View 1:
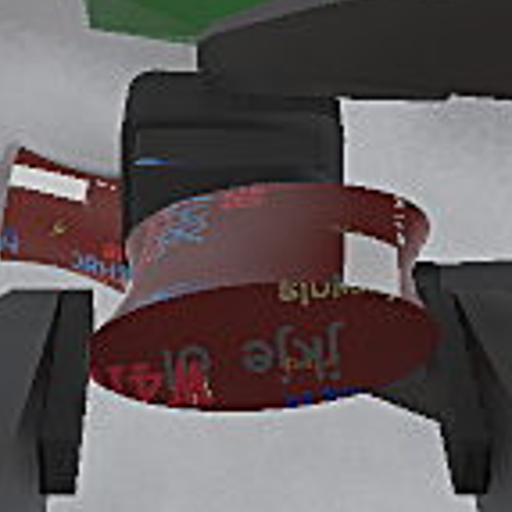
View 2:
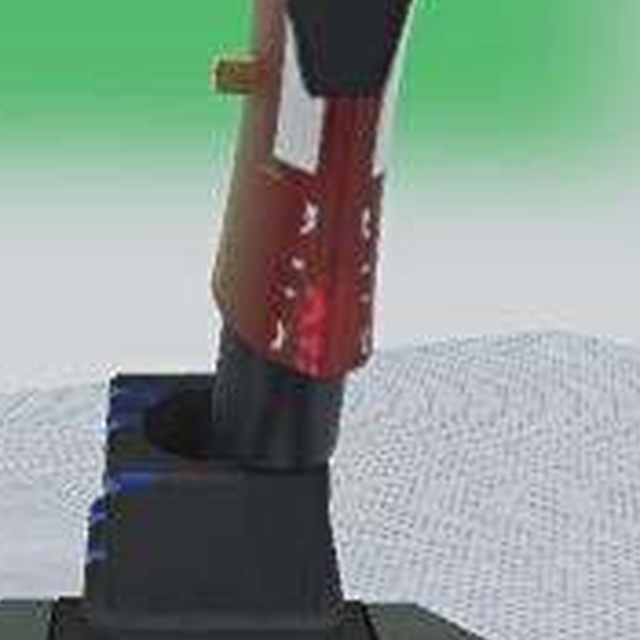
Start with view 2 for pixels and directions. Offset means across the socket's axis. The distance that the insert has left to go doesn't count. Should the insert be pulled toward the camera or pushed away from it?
pushed

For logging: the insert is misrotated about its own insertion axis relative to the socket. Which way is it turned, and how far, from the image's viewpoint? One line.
counterclockwise 7 degrees

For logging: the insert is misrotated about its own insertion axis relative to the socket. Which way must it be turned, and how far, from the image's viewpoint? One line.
clockwise 7 degrees

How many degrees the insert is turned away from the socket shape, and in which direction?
7° counterclockwise

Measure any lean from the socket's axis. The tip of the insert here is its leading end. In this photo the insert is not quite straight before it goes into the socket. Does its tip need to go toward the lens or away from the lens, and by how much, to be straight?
Away from the lens, 4°

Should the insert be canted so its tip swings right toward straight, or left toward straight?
Right

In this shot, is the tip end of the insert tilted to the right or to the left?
It's tilted to the left.

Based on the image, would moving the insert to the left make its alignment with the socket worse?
No

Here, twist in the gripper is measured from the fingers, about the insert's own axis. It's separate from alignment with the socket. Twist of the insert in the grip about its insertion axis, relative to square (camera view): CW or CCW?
CCW
